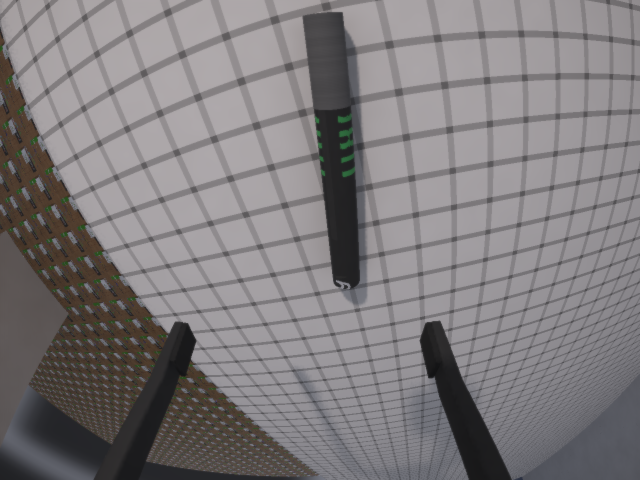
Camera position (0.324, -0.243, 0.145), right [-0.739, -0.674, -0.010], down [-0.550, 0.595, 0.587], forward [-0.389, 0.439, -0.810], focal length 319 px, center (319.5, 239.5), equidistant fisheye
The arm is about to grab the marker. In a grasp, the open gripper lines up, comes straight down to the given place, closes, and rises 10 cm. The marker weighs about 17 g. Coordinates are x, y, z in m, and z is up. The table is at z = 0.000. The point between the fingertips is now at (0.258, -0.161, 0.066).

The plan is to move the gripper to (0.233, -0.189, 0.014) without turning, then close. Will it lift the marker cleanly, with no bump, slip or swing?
No.

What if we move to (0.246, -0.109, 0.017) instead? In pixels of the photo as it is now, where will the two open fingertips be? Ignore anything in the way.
(197, 314) and (348, 316)

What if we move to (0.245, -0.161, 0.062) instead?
(220, 338) and (436, 335)
